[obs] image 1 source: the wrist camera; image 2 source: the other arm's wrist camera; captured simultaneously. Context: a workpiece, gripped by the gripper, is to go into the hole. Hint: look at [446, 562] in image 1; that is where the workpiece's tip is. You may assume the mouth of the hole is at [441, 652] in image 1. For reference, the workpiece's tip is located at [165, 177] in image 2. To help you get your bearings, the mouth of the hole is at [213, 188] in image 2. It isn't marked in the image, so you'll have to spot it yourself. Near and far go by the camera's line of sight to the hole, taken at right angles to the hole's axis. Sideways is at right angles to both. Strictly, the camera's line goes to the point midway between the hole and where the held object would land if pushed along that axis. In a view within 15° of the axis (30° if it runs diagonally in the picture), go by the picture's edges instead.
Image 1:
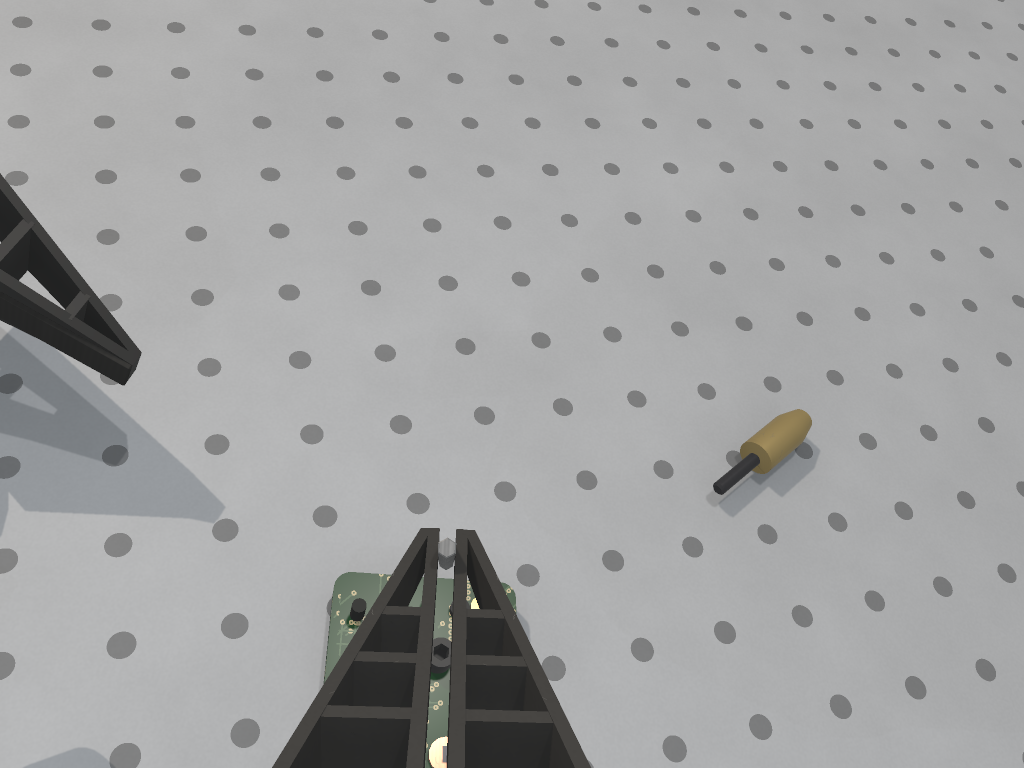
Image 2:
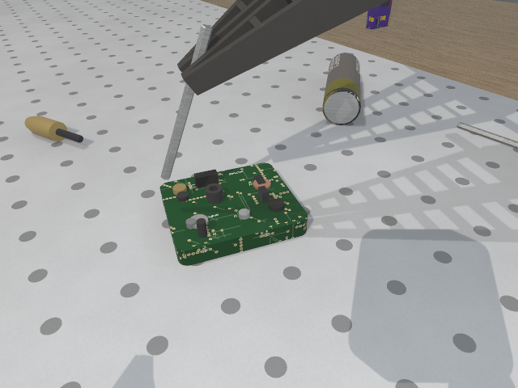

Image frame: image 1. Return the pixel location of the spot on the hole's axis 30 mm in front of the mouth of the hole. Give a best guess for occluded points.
[465, 606]
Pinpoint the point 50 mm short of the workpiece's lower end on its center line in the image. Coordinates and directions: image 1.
[446, 549]
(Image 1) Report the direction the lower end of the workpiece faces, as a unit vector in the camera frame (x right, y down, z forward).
[-0.07, 0.24, 0.97]
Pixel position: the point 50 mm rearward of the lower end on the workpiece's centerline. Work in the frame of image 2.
[202, 43]
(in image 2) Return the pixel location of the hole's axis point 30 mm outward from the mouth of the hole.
[206, 117]
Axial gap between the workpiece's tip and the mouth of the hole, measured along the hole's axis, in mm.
9.8 mm
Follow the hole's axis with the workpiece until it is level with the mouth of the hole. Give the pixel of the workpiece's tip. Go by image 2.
[169, 199]
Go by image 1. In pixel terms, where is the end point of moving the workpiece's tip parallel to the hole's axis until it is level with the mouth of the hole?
[439, 578]
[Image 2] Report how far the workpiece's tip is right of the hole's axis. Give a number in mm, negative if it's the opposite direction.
-17.1
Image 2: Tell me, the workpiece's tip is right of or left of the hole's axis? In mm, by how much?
left, 17.1 mm
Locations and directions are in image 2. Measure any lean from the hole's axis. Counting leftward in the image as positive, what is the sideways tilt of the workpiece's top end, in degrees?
-21°
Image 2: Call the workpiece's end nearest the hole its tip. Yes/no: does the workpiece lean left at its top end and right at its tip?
no
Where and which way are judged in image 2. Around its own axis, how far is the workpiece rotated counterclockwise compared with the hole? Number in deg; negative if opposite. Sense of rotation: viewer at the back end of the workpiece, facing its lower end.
0
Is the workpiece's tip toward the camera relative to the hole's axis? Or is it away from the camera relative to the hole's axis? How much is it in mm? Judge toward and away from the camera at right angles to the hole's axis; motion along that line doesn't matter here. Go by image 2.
toward, 3.0 mm
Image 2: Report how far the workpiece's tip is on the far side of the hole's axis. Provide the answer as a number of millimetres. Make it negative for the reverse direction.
-3.0
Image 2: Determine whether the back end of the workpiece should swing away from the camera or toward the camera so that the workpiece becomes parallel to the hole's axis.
away
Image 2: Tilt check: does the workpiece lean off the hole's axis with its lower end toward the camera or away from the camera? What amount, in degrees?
away, 6 degrees
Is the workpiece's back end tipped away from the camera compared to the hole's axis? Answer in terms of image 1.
no
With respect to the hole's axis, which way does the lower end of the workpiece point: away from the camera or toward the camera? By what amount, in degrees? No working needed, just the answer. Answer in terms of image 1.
away, 22 degrees
